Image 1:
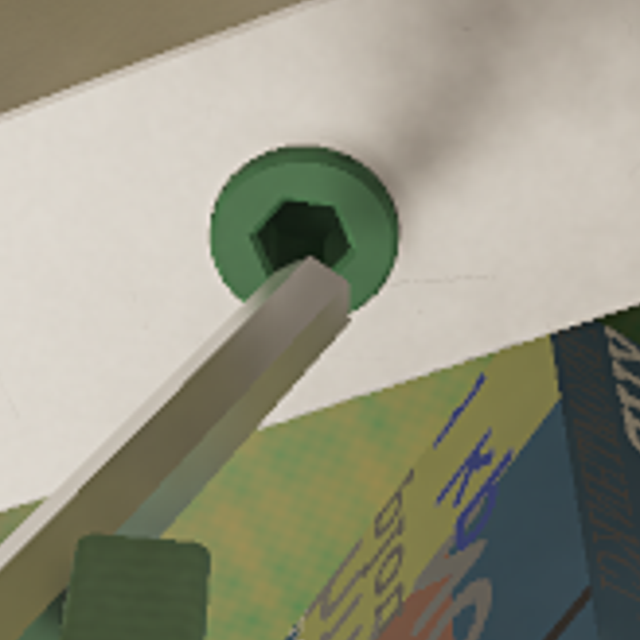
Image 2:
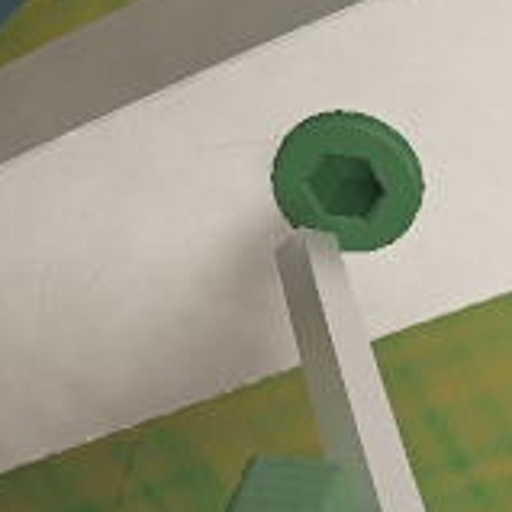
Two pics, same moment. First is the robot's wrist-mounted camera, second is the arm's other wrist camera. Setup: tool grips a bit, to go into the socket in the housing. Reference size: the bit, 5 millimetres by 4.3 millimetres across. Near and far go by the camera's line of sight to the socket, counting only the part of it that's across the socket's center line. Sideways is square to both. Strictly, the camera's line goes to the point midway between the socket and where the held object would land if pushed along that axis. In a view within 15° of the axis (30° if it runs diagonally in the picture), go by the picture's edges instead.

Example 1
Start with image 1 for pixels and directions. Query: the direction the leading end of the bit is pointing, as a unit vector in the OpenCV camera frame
[0.38, -0.41, 0.83]

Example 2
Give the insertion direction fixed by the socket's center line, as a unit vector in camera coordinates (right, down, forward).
[0.02, -0.44, 0.90]

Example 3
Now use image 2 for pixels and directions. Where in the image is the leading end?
[308, 255]

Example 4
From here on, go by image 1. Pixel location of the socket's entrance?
[303, 243]

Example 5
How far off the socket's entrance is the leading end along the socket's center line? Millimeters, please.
8 mm

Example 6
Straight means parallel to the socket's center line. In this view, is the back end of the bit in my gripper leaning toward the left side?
Yes

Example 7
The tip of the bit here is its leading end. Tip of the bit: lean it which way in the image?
Left

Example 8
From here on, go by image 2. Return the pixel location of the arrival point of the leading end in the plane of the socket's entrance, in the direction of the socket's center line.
[333, 197]

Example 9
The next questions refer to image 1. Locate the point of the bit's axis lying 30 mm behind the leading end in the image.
[38, 587]

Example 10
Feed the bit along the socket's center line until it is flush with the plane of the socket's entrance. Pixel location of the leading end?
[318, 234]

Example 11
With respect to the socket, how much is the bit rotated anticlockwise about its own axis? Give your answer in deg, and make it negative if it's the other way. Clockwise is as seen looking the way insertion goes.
-18.1

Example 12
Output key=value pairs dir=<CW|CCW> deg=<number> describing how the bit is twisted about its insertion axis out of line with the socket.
dir=CW deg=18.1

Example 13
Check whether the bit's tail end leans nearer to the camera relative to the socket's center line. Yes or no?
No

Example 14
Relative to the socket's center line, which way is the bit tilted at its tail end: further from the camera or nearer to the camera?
Further

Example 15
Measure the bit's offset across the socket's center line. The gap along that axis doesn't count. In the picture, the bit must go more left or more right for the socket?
More left

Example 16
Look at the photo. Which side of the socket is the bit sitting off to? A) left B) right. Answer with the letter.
B

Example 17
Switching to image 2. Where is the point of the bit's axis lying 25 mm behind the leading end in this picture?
[371, 477]

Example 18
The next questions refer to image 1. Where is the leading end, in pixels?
[314, 294]

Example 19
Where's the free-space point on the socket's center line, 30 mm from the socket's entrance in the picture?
[280, 527]

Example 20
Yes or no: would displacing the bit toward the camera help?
No

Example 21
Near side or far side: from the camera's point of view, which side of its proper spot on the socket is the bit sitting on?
Near side

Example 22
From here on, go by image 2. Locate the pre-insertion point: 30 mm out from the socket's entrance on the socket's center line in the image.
[233, 454]

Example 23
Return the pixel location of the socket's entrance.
[344, 190]
